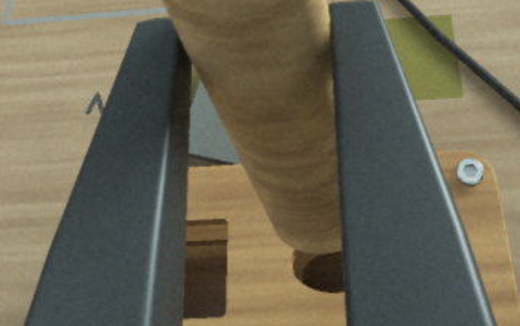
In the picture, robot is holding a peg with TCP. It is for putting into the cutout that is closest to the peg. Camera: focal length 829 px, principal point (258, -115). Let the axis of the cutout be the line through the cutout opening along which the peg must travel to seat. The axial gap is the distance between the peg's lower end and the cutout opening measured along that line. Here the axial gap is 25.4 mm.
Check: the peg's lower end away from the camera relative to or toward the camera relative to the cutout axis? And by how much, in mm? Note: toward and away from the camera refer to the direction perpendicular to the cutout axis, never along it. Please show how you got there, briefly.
Tip at (322, 221), cutout at (335, 260)
Gap along the axis ≈ 25.4 mm
Pushed straight in, it lands at (335, 260)
Its miss has a component of 0.3 px away from the camera
Scale that way ≈ 5.0 px/mm
Offset = 0.3 / 5.0 = 0.1 mm
Final answer: Away, 0.1 mm
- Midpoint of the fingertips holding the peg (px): (258, 19)
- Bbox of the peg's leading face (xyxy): [277, 193, 367, 251]
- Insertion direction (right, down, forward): [0.17, 0.63, 0.76]
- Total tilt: 0°
